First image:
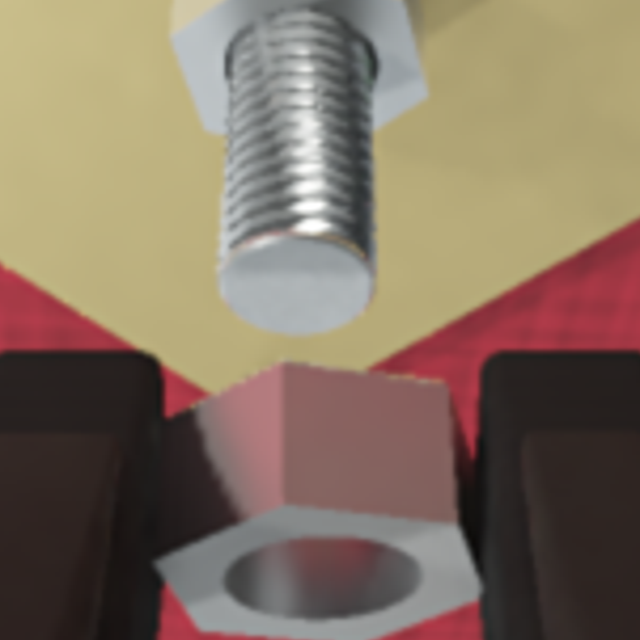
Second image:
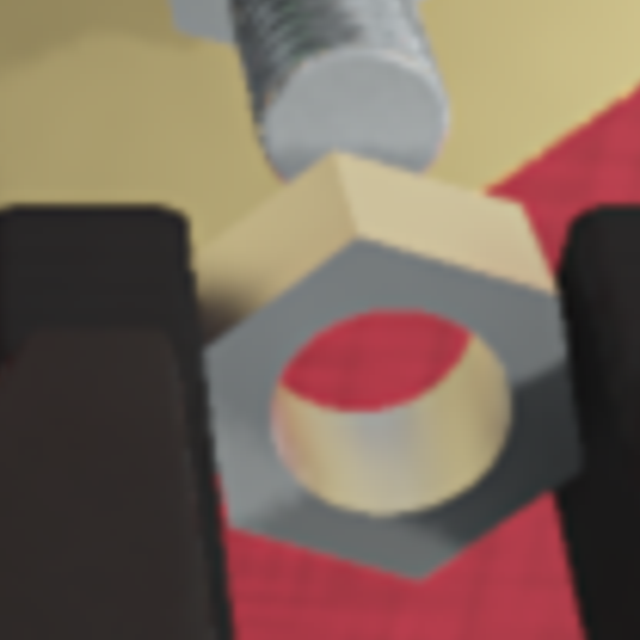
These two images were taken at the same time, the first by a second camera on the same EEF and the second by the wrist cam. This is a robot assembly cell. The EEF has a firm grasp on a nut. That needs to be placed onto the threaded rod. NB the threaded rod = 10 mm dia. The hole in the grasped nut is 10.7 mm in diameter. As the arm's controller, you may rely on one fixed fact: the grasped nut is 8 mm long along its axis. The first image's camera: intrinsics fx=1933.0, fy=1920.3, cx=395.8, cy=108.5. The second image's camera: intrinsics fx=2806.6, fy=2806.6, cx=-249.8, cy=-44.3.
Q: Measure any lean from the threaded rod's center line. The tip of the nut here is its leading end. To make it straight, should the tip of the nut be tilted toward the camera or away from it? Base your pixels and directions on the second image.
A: The tip should be tilted 7° toward the camera.

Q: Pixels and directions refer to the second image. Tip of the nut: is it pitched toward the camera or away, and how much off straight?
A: Away, 7°

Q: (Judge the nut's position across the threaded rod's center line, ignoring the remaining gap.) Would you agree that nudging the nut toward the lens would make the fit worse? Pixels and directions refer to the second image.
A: No

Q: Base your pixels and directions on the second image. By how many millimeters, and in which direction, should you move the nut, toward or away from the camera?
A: 1.6 mm toward the camera
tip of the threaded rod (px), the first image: (297, 288)
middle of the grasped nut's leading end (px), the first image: (320, 438)
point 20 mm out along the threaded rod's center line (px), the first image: (292, 571)
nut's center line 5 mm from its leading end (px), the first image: (321, 519)
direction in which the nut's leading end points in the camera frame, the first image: [-0.04, -0.79, 0.61]
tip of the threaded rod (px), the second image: (355, 130)
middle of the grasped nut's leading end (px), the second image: (363, 317)
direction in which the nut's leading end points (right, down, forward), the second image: [0.06, -0.39, 0.92]
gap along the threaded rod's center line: 12.7 mm
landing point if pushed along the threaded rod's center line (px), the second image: (323, 165)
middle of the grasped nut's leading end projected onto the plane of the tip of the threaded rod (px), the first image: (321, 265)

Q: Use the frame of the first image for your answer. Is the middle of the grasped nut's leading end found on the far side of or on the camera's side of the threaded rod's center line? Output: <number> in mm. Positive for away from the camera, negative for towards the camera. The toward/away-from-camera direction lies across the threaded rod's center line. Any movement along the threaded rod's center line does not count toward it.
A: -2.2

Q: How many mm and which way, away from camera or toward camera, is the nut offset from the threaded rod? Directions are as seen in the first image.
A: 2.2 mm toward the camera.
